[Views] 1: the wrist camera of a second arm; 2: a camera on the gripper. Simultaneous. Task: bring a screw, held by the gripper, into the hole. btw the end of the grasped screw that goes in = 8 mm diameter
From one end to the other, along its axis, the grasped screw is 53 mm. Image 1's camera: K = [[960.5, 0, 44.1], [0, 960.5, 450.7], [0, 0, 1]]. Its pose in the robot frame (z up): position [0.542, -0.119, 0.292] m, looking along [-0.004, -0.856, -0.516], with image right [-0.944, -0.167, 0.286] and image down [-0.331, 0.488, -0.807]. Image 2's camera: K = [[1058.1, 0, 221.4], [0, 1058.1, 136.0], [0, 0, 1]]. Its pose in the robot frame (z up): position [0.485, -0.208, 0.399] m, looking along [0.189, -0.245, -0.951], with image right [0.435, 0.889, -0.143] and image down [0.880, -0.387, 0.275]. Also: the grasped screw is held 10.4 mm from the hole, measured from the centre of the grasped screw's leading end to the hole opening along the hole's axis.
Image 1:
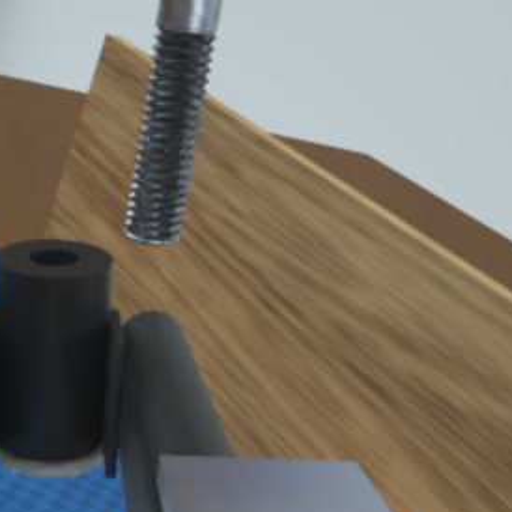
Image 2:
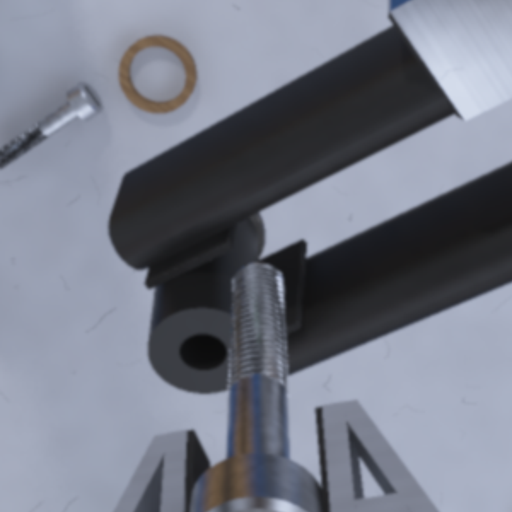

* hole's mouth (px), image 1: (53, 257)
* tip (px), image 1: (151, 236)
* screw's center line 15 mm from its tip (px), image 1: (170, 126)
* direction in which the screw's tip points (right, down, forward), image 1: [-0.10, 0.84, 0.54]
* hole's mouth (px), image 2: (203, 352)
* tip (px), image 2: (258, 283)
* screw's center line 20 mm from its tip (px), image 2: (258, 364)
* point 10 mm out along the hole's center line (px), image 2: (201, 393)
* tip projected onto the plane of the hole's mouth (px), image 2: (257, 243)
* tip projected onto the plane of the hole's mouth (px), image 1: (145, 306)
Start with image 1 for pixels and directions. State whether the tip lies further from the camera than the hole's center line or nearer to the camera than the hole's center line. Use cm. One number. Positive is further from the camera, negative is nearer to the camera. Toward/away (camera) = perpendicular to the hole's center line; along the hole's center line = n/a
-2.0
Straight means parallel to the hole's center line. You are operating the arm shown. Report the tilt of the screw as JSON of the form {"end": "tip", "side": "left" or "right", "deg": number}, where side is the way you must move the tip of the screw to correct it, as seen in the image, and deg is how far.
{"end": "tip", "side": "right", "deg": 5}
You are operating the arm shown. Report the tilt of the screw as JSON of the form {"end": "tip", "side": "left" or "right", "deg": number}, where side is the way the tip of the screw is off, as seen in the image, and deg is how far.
{"end": "tip", "side": "left", "deg": 5}
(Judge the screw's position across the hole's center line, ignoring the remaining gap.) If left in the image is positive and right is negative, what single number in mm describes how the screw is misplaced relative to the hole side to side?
-14 mm
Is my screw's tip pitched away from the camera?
Yes.
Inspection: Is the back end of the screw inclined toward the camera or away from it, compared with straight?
The back end is inclined 2° toward the camera.
